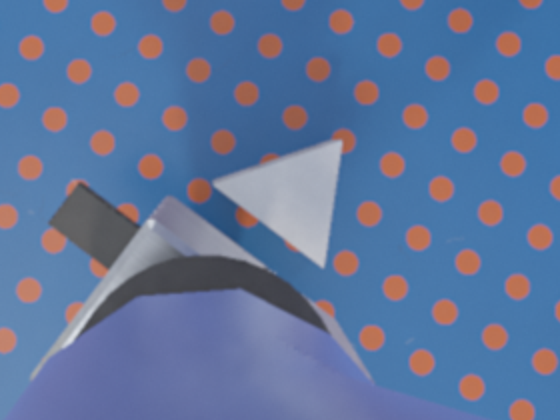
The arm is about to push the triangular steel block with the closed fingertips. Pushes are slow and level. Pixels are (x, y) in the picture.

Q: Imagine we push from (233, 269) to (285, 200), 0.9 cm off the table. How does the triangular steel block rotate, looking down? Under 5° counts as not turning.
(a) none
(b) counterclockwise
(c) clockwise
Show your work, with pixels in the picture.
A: In the picture, it goes mostly up.
The center of mass is at (289, 194).
The push's line passes through the center of mass.
Pushing up, through the center of mass, slides it with almost no turn.
Answer: a
